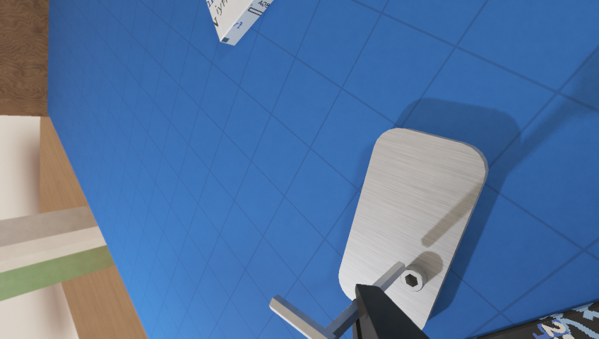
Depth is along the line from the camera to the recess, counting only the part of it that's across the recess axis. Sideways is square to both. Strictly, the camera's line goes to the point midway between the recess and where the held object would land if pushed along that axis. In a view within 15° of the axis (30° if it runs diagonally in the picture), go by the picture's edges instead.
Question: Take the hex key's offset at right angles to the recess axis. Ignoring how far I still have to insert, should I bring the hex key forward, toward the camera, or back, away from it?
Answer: I should bring it back.
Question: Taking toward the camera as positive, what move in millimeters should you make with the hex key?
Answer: -2.4 mm
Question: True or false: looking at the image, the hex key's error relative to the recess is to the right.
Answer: False
